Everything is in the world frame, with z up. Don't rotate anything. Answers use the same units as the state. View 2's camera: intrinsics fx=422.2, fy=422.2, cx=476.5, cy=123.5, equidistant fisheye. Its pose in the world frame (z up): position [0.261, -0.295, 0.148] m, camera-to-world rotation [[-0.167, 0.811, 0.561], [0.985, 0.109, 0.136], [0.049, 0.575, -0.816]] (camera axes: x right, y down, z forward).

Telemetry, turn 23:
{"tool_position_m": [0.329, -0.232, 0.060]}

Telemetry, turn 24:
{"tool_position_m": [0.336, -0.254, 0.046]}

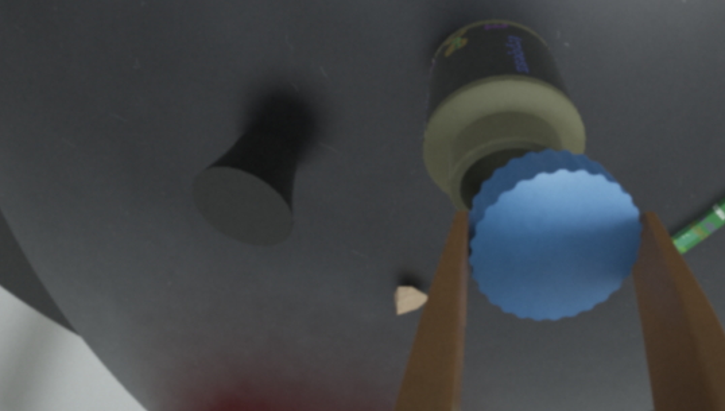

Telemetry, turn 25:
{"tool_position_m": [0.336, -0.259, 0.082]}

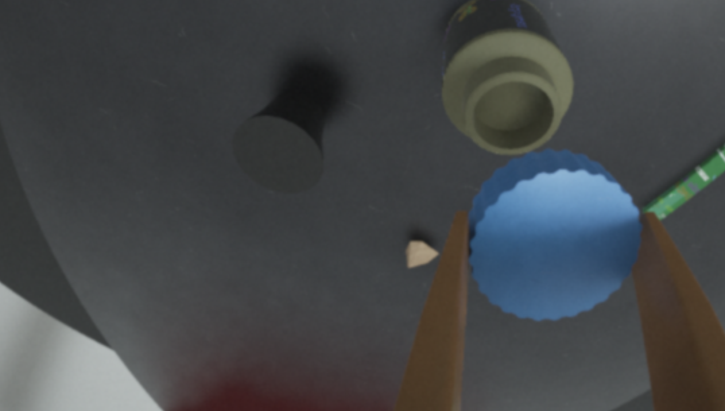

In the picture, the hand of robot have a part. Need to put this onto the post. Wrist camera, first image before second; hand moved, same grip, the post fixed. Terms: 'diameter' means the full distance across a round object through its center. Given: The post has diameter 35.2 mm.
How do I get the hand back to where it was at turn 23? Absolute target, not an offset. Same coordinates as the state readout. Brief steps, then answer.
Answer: Now at [0.336, -0.259, 0.082]
Move by [-0.007, 0.027, -0.022]
x: 0.336 - 0.007 = 0.329
y: -0.259 + 0.027 = -0.232
z: 0.082 - 0.022 = 0.060
Answer: [0.329, -0.232, 0.060]
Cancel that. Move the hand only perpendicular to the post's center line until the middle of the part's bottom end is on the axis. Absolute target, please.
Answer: [0.336, -0.262, 0.082]
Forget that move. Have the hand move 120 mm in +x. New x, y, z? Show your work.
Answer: Now at [0.336, -0.259, 0.082]
Move by [0.120, 0.000, 0.000]
x: 0.336 + 0.120 = 0.456
y: -0.259 + 0.000 = -0.259
z: 0.082 + 0.000 = 0.082
Answer: [0.456, -0.259, 0.082]
